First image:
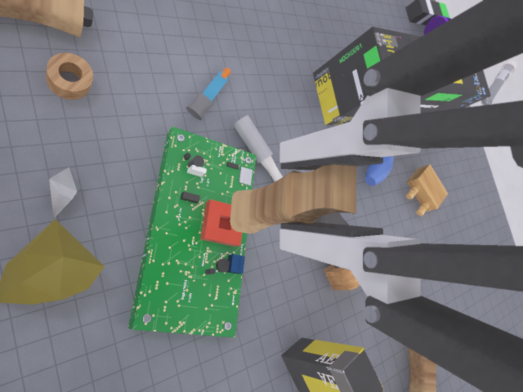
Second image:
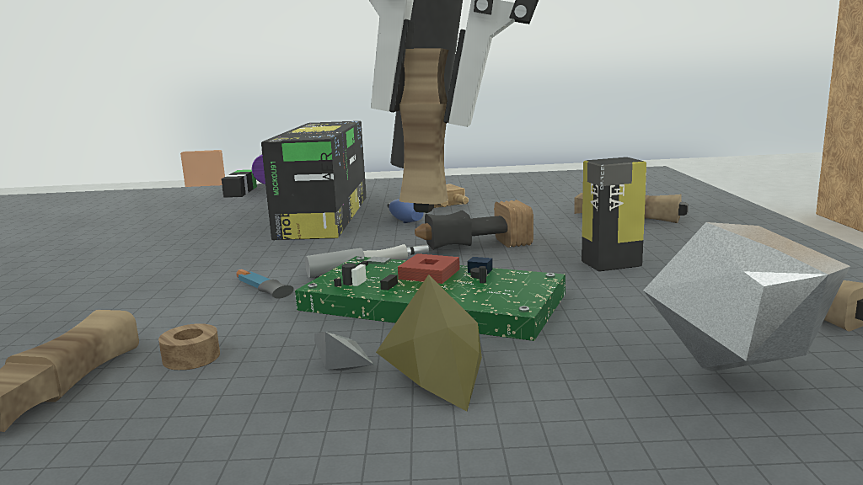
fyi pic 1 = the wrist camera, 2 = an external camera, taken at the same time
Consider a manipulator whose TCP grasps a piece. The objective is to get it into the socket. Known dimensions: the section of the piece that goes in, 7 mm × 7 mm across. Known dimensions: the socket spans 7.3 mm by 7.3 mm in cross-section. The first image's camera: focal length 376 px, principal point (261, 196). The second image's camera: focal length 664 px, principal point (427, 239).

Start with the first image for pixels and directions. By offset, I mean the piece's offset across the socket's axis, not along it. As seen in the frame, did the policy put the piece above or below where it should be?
Above

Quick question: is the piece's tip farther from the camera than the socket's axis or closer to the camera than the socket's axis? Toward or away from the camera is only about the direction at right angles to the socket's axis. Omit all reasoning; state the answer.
closer

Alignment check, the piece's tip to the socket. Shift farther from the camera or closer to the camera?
farther

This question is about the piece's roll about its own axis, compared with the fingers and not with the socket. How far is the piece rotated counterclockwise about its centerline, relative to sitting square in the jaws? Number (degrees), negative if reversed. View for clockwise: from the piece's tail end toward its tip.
-11

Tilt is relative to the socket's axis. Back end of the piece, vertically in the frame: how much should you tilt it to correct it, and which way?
3°, up

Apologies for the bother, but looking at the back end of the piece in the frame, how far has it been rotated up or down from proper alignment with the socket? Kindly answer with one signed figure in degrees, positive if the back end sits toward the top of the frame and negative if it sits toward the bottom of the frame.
-3°

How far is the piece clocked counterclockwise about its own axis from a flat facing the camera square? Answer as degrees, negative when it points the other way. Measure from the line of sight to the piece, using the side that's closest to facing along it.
-22

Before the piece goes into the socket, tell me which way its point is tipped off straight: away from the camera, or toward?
Toward
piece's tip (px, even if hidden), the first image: (240, 213)
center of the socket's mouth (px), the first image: (225, 222)
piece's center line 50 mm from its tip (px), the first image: (309, 195)
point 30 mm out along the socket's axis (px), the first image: (253, 212)
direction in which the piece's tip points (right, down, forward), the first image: [-0.56, 0.17, 0.81]
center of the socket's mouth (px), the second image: (429, 261)
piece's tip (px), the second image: (423, 211)
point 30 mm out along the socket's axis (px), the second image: (426, 196)
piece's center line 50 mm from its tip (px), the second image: (424, 94)
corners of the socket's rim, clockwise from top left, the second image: (418, 263), (424, 258), (439, 260), (433, 264)
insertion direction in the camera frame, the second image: [0.04, 0.97, 0.26]
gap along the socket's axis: 24 mm
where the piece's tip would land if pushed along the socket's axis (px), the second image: (426, 264)
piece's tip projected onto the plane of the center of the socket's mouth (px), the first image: (219, 221)
